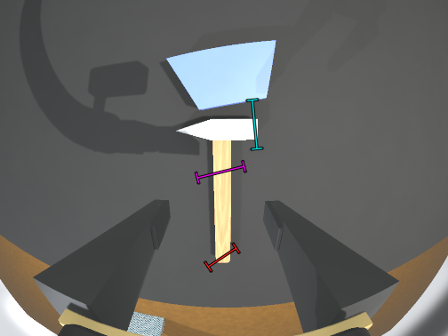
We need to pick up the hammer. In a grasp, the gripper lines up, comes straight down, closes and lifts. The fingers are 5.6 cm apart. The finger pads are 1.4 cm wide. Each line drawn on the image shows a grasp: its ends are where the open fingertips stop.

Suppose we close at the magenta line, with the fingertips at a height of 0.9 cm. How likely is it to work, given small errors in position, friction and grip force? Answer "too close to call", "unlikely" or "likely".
likely
